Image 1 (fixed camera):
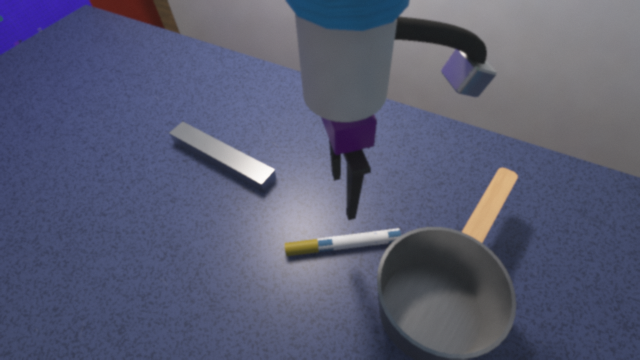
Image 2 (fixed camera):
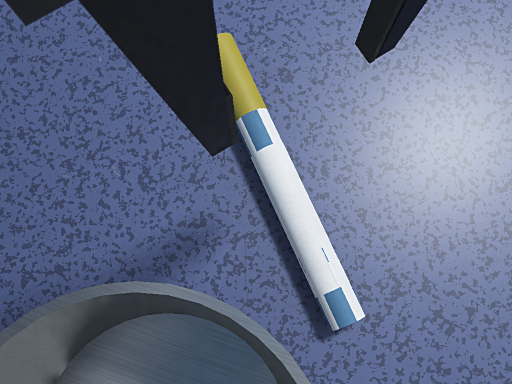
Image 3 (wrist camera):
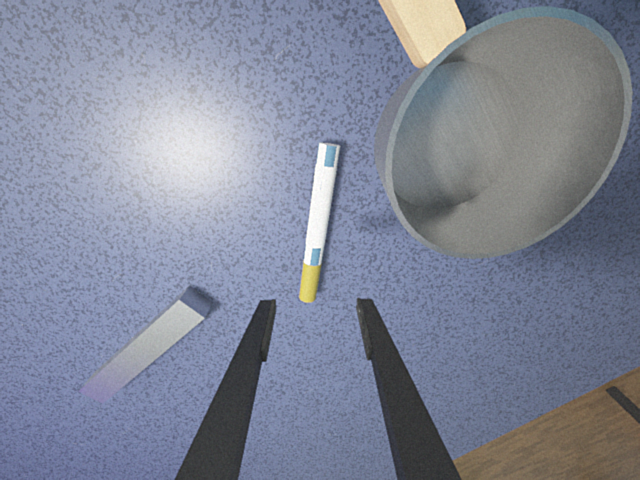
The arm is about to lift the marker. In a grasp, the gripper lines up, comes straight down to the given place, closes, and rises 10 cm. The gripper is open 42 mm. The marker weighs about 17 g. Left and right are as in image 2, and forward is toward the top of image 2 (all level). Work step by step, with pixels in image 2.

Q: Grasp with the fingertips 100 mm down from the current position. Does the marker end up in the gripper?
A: Open fingertips: (241, 200) and (319, 152)
Their height above the table: 5 mm
Way in: clear.
The fingers overlap it by 11 mm from their tips.
Width at the pads: 16 mm
Once gripped, the pads press on it about 5° from head-on.
Weight: about 17 g
Center of mass: (278, 175), 1 mm horizontally from the middle of where it's gripped
The pads can hold that.
Answer: Yes.
